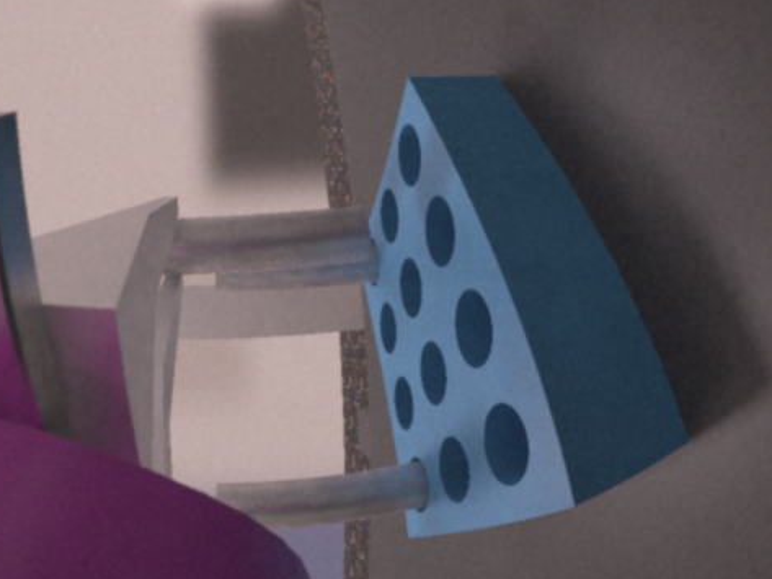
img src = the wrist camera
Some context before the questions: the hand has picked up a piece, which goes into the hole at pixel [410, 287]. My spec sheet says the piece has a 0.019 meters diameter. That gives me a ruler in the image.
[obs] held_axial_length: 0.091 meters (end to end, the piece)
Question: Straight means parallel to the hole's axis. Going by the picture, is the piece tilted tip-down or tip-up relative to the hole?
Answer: tip-up

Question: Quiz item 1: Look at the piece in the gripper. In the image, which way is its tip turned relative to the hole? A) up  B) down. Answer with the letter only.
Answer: A

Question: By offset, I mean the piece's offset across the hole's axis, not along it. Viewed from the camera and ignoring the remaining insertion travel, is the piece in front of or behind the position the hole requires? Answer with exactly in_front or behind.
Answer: in_front

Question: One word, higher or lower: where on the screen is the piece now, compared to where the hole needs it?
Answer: higher
